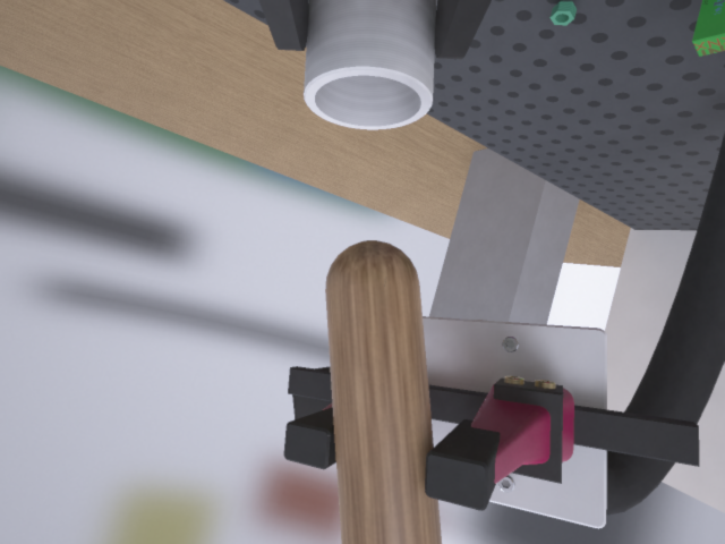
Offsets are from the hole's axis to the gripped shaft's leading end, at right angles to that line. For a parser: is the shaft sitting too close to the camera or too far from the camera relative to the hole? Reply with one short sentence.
It is too far from the camera.

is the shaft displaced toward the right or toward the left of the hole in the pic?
toward the right

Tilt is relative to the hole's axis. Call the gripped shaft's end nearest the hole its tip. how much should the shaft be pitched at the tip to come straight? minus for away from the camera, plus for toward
+2°

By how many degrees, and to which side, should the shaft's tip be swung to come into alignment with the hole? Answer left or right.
7 degrees, right
